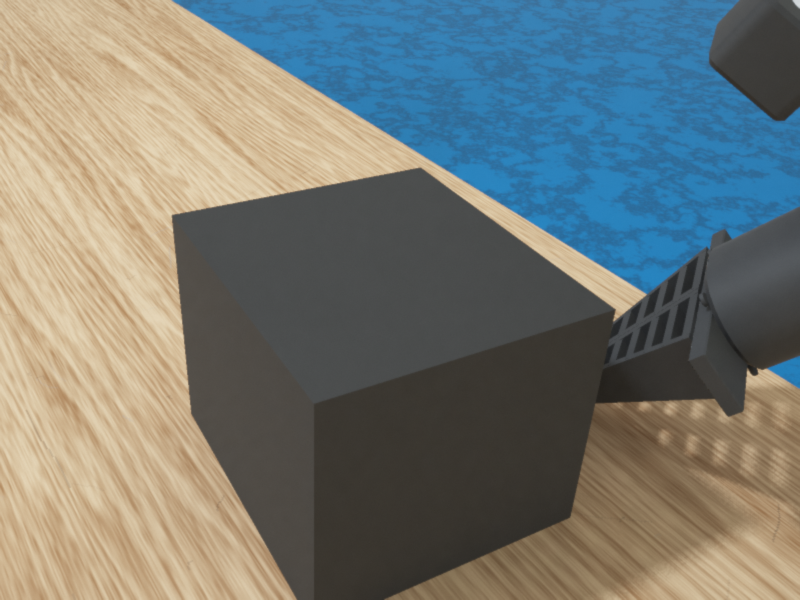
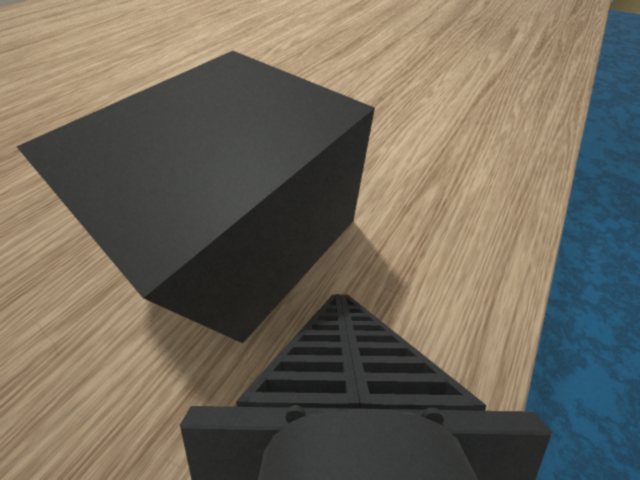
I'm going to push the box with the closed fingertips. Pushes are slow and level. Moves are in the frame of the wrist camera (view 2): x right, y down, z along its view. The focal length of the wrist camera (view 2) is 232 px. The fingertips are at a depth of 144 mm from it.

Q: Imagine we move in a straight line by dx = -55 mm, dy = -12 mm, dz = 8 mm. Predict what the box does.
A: It slides, and turns clockwise by about 15° (seen from above).

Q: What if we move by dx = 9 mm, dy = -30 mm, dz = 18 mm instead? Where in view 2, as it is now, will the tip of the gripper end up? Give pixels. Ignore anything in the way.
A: [351, 248]
